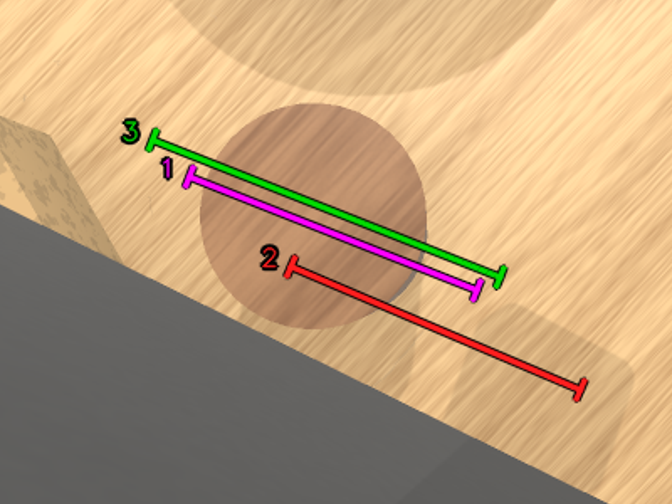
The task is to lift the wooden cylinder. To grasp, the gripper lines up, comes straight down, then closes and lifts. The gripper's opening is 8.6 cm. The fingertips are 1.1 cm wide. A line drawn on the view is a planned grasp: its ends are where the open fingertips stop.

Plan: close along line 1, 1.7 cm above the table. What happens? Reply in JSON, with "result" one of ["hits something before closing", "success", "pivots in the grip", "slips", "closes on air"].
{"result": "success"}
